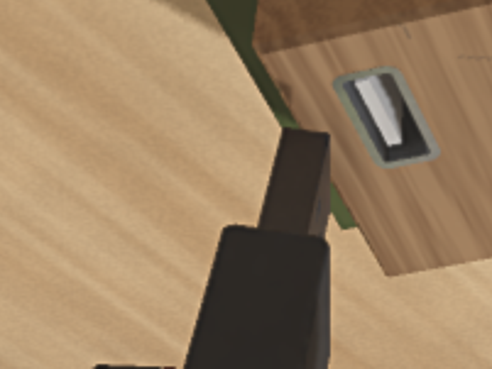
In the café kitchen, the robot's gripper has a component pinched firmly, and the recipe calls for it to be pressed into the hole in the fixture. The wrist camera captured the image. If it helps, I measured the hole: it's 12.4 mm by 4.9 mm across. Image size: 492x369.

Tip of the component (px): [307, 169]
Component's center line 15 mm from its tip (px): [271, 321]
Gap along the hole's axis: 2.4 mm
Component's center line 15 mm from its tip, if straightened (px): [293, 324]
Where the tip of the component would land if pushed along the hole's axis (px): [309, 147]
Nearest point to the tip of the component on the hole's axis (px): [386, 140]
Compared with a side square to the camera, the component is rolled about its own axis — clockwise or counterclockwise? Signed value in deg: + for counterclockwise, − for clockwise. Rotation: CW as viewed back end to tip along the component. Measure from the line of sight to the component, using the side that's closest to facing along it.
9
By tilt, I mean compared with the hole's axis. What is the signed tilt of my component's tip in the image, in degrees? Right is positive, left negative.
7°
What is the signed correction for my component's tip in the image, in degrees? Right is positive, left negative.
-7°
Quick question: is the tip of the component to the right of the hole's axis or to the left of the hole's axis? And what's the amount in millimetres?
Left, 7.3 mm
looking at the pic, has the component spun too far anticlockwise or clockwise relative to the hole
clockwise
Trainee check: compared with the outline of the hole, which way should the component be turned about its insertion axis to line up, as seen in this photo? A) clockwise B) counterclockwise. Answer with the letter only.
B
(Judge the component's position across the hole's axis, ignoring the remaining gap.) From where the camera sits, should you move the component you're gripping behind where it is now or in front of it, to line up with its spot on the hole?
In front
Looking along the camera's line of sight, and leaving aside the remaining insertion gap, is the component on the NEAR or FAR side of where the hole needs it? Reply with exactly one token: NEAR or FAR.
FAR
